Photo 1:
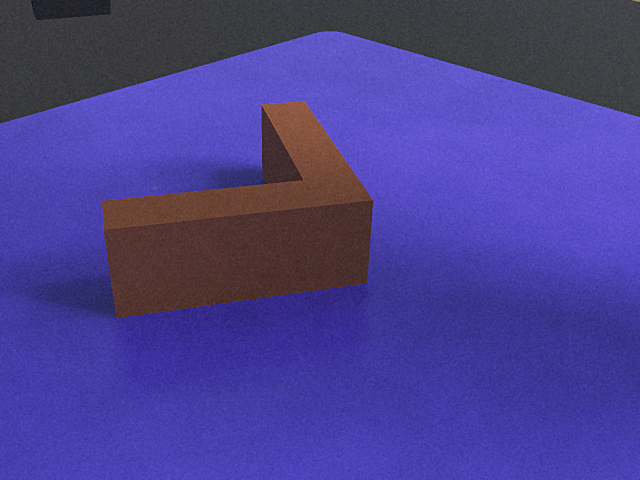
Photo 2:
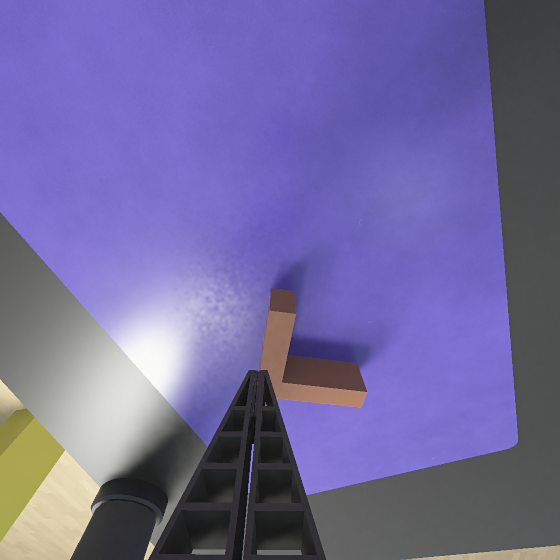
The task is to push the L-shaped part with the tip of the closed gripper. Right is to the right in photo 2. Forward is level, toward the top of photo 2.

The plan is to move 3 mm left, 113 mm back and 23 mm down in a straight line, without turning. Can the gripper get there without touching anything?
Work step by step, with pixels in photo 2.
Path of the gripper's tip: (258, 383) to (262, 469)
Height above the table: 100 mm to 77 mm
Nothing is in the way.
Answer: Yes
